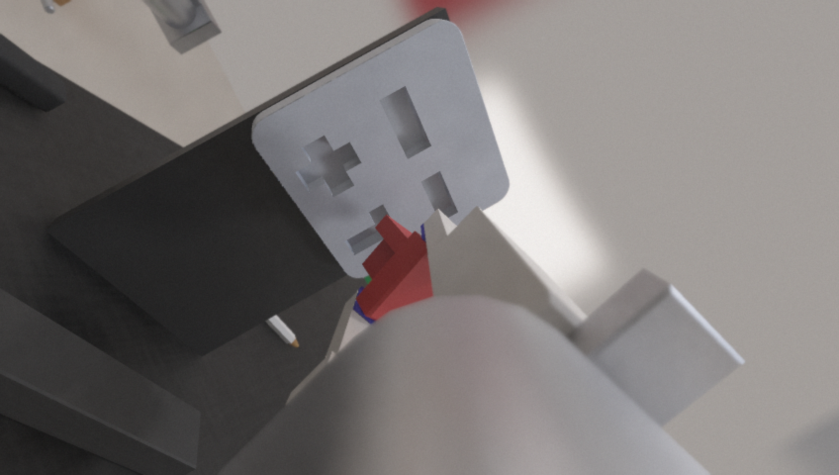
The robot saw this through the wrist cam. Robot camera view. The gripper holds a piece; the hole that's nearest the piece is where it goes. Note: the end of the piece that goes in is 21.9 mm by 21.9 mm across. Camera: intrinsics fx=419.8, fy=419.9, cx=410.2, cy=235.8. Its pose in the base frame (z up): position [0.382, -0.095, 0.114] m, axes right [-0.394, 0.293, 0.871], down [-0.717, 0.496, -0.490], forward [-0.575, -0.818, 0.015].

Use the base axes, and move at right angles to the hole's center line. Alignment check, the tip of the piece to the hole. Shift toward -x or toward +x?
-x

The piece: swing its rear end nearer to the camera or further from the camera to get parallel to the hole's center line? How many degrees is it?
nearer, 4.9°

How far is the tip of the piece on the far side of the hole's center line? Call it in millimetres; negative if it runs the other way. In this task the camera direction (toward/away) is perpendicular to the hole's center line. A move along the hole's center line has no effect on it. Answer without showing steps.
-4.3

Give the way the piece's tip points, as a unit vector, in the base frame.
[0.10, -0.99, -0.13]

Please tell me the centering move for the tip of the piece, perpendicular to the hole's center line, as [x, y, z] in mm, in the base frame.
[-3.9, 0.0, -3.8]

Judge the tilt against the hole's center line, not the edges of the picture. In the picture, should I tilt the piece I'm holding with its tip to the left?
No

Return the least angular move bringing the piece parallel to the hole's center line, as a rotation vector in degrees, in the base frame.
[-8, 0, -6]

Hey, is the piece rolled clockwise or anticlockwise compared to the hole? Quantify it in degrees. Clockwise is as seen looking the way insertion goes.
anticlockwise, 19.8°

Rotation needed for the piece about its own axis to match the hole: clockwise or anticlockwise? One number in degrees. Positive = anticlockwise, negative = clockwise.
-19.8

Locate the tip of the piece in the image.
(385, 246)

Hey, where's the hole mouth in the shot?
(371, 236)

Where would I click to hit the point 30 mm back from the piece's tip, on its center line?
(419, 290)

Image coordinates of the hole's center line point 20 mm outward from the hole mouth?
(382, 260)

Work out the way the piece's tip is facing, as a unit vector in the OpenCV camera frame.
[-0.44, -0.49, 0.75]

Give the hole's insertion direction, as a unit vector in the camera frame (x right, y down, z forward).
[-0.29, -0.50, 0.82]

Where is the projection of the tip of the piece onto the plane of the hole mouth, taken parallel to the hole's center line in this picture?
(375, 225)

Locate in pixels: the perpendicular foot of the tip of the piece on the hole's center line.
(381, 257)
